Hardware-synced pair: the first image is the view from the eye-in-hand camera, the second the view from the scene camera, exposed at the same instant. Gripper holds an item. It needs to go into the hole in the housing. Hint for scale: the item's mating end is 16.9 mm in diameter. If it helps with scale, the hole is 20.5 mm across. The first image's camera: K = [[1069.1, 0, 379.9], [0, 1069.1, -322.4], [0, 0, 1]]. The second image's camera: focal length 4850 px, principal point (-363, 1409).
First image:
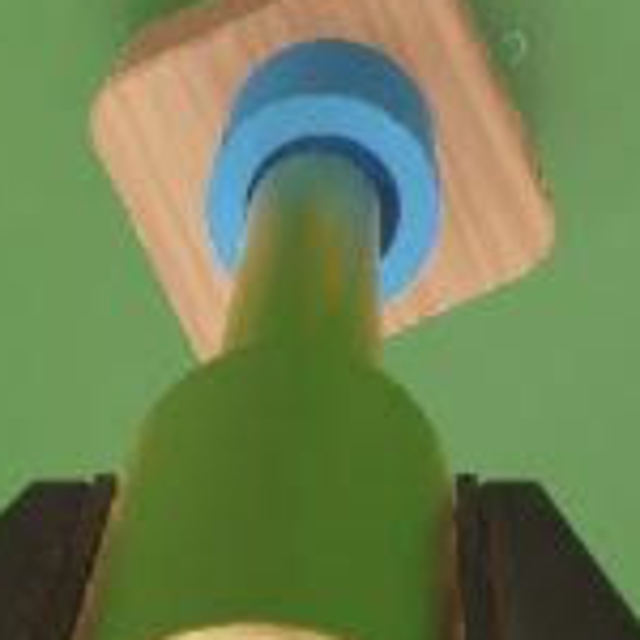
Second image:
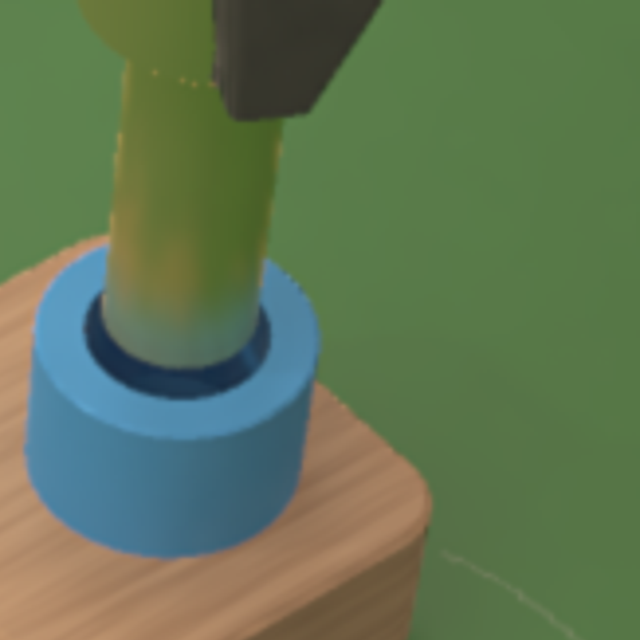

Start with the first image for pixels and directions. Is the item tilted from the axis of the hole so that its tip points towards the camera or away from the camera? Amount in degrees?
0°
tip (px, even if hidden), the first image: (314, 212)
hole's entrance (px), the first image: (322, 209)
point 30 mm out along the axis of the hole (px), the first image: (307, 367)
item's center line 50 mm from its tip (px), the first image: (282, 541)
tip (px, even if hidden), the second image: (179, 316)
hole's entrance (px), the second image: (177, 331)
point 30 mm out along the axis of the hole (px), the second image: (201, 120)
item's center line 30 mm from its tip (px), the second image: (203, 106)
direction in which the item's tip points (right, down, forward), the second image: [0.01, 0.53, 0.85]
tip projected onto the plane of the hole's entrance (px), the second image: (178, 325)
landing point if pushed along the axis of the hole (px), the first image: (315, 207)
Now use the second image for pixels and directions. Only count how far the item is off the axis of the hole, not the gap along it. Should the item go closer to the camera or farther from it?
Closer
